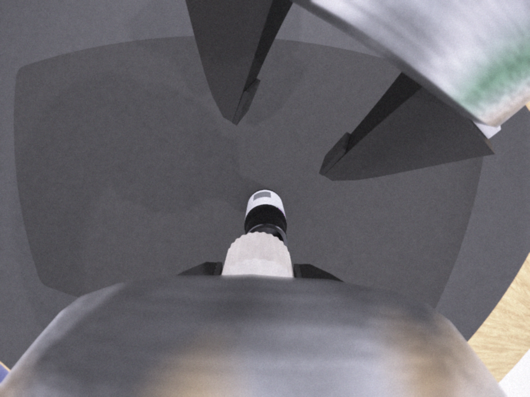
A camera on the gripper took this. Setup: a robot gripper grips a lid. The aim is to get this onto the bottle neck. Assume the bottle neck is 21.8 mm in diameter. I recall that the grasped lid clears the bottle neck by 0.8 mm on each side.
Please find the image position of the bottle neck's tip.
[266, 244]
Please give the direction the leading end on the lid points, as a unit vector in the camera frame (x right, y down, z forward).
[-0.01, -0.28, 0.96]
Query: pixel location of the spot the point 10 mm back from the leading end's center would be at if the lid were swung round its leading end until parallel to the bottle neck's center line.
[257, 273]
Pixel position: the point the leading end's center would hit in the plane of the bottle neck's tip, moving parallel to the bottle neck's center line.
[258, 242]
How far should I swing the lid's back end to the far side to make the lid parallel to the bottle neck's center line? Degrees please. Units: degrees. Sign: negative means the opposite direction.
0
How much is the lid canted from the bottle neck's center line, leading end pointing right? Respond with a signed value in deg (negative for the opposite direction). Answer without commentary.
0
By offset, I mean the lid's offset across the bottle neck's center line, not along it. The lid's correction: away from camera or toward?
Away from the camera.
